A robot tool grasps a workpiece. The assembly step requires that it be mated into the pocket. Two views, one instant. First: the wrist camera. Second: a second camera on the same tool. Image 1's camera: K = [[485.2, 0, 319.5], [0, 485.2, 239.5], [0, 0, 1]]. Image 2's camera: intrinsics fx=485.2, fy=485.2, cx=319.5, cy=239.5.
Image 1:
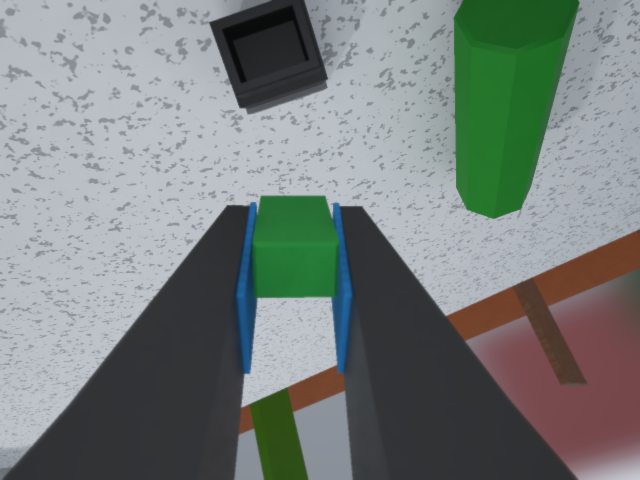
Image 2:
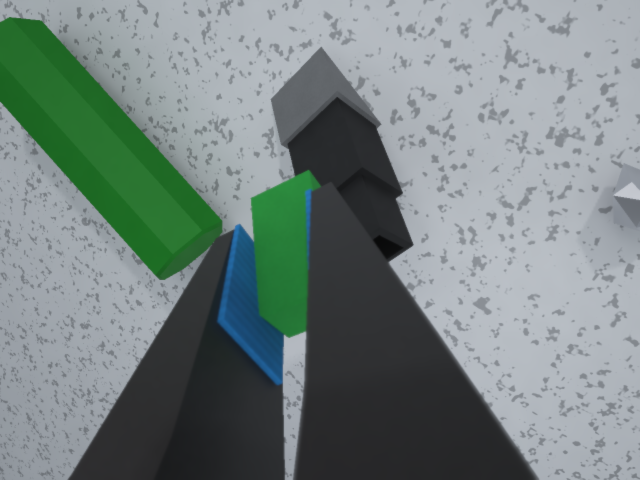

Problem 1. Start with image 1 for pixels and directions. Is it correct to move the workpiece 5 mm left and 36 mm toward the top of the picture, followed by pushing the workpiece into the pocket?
Not yet. Swing the workpiece's tail end 5° toward the top of the picture, pivoting on its leading end. Twist it 19° counterclockwise, as seen from its tail end. Then make that move, and guide it straight in.
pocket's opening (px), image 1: [266, 44]
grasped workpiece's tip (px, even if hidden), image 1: [293, 216]
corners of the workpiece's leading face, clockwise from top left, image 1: [263, 197], [322, 197], [321, 235], [264, 235]
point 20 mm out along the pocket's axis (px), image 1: [259, 29]
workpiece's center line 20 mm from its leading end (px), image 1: [294, 248]
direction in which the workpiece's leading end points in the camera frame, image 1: [-0.07, -0.35, 0.94]
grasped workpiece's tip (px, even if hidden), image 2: [290, 196]
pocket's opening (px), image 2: [370, 256]
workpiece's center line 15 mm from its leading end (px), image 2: [298, 249]
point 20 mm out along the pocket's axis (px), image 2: [391, 320]
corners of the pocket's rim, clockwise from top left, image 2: [337, 264], [379, 234], [404, 247], [363, 275]
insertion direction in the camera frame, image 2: [-0.20, -0.79, 0.58]
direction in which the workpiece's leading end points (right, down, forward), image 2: [-0.14, -0.75, 0.64]
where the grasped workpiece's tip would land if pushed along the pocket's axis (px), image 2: [290, 194]
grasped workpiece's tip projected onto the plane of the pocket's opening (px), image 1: [293, 216]
